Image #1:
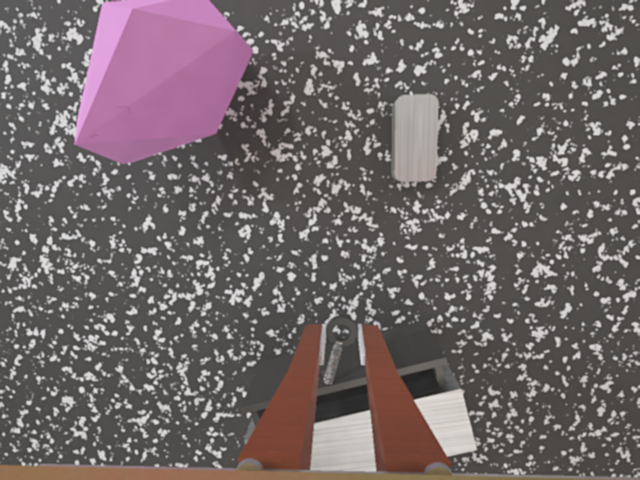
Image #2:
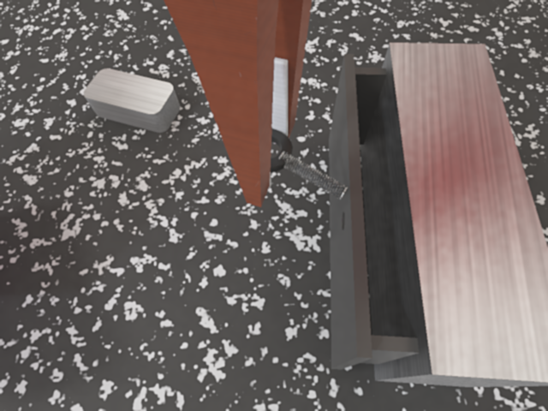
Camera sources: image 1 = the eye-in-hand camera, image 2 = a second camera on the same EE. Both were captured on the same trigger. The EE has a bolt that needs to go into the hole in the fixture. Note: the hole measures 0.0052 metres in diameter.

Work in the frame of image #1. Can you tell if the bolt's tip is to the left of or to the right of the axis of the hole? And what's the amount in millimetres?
1.4 mm right
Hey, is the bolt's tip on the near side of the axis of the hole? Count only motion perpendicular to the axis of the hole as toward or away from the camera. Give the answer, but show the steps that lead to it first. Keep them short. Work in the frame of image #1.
Image #1: tip at (328, 381), hole at (322, 374)
Image #2: tip at (344, 193), hole at (343, 220)
Let g be the gap along the axis, d the offset away from image #1's camera, and s the offset to the right in image #1
s ≈ 1.4 mm
In image #1 it looks -3.6 mm out along the axis: 0.9 g + 0.44 d = -3.6
In image #2 it looks -7.2 mm across the axis (down is positive): 0.59 d - 0.8 s = -7.2
Solving: g = 1.0 mm, d = -10.3 mm
Answer: Yes
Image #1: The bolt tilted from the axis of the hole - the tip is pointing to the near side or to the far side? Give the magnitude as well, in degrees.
10 deg to the far side
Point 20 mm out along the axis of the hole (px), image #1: (309, 333)
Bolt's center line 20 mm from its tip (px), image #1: (339, 340)
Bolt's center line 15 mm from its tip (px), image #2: (295, 165)
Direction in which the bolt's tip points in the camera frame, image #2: [0.83, 0.51, -0.22]
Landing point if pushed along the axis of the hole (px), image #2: (348, 193)
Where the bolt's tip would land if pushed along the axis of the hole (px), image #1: (328, 383)
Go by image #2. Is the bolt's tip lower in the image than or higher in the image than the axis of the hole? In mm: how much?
7.4 mm higher
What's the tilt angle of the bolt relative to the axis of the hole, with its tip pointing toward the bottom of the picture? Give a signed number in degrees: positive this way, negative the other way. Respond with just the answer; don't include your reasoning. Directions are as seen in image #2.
+28
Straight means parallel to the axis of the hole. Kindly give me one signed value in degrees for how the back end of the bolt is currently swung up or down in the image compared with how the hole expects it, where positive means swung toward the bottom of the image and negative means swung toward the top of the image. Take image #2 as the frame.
-28°
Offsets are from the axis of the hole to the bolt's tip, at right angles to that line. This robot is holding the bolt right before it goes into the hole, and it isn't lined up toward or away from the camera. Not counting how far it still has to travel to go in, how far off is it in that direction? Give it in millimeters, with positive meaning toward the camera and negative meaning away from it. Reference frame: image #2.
+7.1 mm
